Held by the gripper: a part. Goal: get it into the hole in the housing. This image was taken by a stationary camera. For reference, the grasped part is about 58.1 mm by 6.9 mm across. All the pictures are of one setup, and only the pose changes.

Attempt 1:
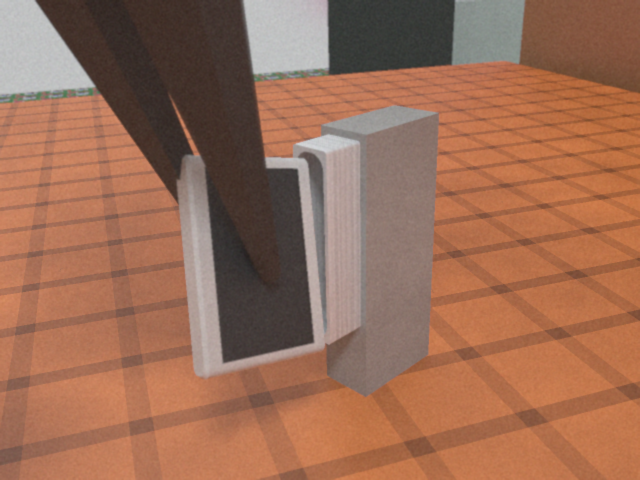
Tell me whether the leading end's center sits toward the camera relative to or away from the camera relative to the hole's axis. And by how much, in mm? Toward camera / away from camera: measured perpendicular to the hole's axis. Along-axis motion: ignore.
6.7 mm toward
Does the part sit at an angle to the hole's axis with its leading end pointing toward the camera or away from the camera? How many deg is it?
4° away
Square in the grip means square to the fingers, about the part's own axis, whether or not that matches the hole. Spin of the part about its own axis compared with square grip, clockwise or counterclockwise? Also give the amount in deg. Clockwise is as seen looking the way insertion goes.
20° counterclockwise
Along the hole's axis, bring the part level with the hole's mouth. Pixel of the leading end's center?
[326, 247]
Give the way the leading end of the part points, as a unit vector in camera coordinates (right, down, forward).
[0.73, -0.06, 0.68]

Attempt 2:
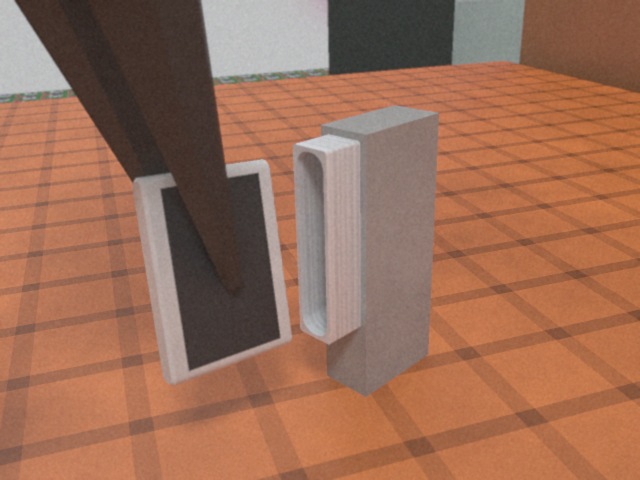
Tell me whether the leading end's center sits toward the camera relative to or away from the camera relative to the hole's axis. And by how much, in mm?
4.6 mm away
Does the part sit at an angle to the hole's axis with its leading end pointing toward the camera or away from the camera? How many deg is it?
1° toward
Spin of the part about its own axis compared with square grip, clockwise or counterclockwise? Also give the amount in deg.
14° counterclockwise
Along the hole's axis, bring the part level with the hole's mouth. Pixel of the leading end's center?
[300, 242]
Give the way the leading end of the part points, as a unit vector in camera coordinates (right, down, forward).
[0.76, -0.19, 0.62]

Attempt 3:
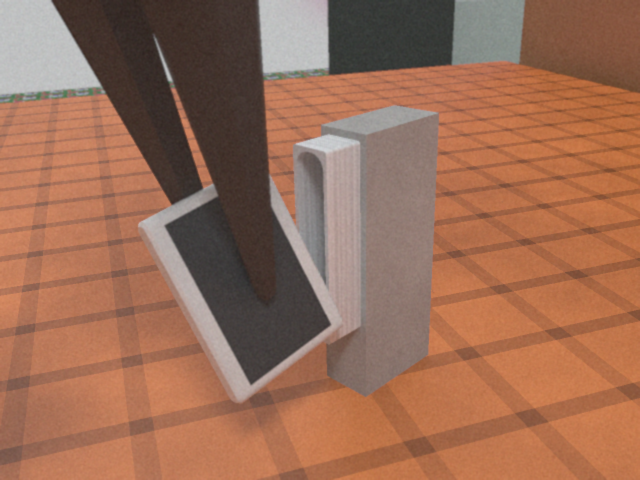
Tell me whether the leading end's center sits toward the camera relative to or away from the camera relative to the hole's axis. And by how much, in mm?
1.6 mm toward
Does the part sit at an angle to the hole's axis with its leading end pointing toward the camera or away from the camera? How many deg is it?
8° toward
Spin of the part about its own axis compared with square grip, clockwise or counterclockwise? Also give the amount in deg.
25° counterclockwise
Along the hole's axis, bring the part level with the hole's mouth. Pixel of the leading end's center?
[312, 240]
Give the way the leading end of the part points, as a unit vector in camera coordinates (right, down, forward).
[0.72, -0.46, 0.52]

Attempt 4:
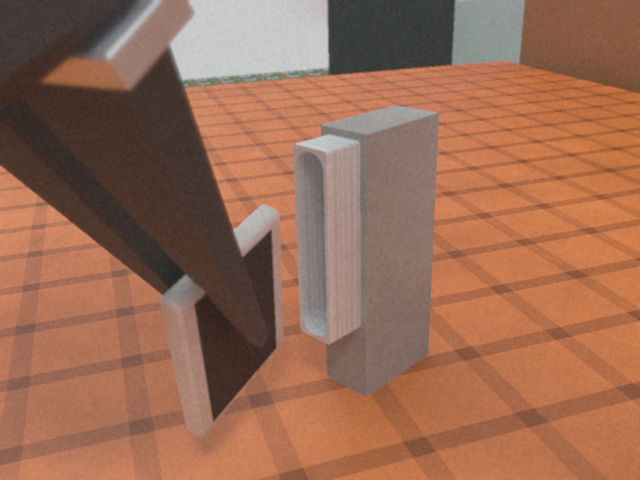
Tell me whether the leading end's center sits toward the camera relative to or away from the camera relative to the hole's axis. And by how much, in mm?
2.1 mm away
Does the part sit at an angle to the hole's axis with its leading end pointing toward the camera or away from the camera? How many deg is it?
1° away
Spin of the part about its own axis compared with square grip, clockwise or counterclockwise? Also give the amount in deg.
14° clockwise
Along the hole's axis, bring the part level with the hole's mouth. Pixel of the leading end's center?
[313, 261]
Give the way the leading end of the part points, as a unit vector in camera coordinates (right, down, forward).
[0.53, -0.56, 0.63]

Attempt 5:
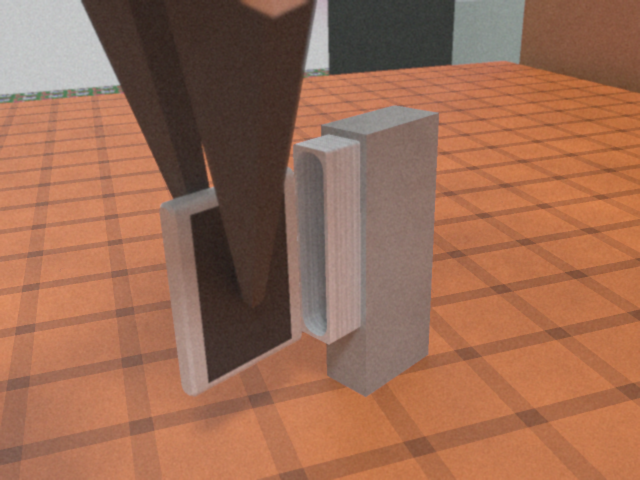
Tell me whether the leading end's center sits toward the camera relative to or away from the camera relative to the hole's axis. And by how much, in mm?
0.3 mm toward
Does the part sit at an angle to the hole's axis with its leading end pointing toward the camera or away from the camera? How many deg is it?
0°
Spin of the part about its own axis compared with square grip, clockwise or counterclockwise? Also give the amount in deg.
15° counterclockwise
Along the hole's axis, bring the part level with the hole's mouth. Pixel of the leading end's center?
[312, 247]
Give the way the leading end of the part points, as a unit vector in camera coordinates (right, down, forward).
[0.71, -0.30, 0.64]

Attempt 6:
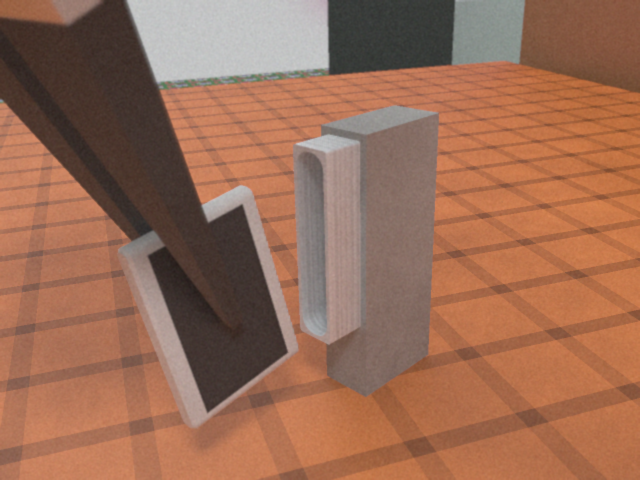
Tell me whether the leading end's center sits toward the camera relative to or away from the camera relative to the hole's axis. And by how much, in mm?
4.2 mm away
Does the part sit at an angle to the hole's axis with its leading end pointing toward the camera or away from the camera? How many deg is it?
5° toward
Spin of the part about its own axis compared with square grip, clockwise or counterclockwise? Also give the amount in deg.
8° counterclockwise
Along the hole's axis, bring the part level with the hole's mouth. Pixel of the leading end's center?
[306, 256]
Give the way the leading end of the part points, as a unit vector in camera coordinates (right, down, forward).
[0.69, -0.43, 0.58]

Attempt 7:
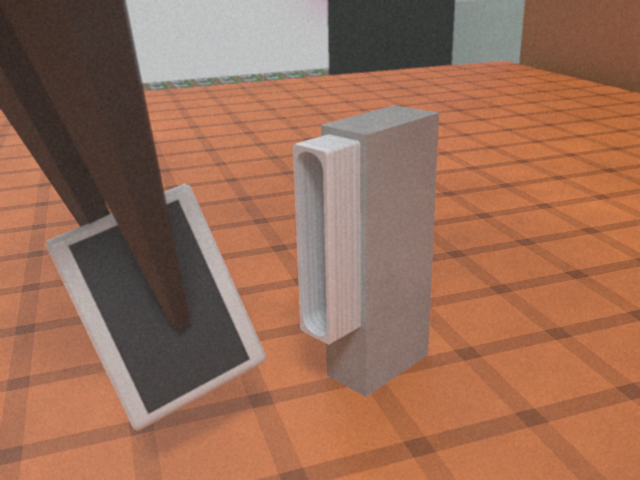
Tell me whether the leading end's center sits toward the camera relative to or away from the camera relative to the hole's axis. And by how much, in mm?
7.5 mm away
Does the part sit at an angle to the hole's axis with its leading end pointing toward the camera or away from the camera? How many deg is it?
19° toward
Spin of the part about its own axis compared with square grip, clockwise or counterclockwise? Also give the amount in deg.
29° counterclockwise
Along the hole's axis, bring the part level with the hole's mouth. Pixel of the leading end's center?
[294, 244]
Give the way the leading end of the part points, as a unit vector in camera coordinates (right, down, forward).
[0.84, -0.40, 0.36]

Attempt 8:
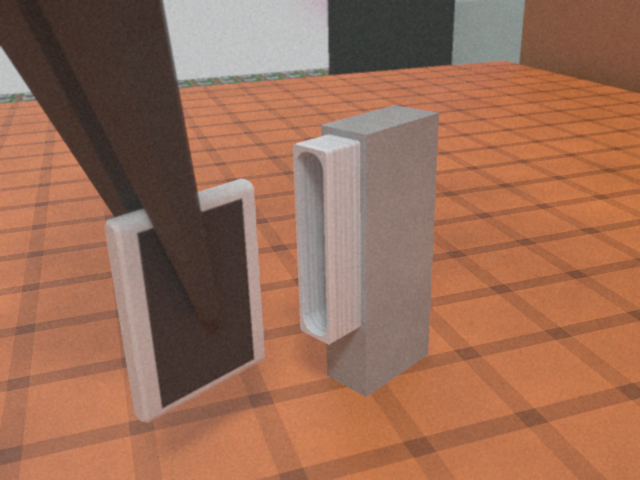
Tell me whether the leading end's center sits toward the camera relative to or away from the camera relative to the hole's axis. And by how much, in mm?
0.0 mm
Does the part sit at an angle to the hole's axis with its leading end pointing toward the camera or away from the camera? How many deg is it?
0°
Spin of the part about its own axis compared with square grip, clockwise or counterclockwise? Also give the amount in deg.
0°
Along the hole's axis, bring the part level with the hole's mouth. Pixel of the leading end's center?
[312, 248]
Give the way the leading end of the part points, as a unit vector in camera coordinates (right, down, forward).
[0.71, -0.29, 0.64]
